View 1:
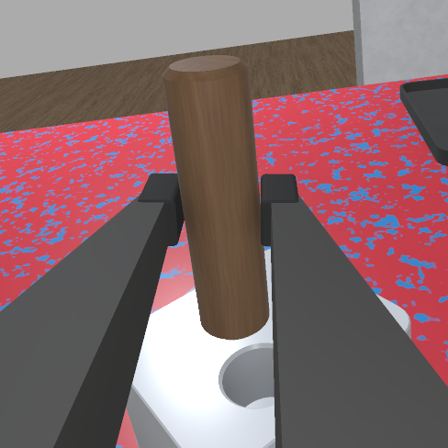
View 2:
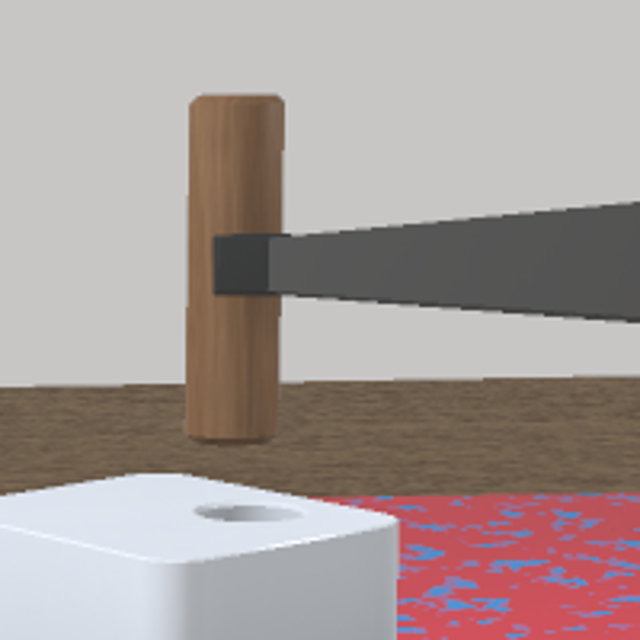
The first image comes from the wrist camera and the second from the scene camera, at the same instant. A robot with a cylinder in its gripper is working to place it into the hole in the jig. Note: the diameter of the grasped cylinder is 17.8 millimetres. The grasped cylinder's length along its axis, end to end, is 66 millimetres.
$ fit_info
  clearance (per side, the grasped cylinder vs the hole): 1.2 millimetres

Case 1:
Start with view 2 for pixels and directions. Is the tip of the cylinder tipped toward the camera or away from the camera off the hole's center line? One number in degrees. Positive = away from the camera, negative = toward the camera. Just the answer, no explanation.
-3
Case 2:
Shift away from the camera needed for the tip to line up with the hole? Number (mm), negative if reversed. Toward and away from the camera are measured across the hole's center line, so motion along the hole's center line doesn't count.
4.8
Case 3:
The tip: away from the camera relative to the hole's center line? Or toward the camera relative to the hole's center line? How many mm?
toward, 4.8 mm
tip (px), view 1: (235, 319)
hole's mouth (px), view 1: (260, 373)
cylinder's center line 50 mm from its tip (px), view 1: (213, 138)
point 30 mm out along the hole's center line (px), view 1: (243, 278)
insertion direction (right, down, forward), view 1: [0.13, 0.91, 0.40]
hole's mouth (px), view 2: (250, 511)
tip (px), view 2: (231, 441)
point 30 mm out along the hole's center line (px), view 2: (252, 359)
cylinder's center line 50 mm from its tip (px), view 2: (235, 181)
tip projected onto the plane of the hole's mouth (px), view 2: (230, 515)
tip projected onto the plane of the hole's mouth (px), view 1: (243, 362)
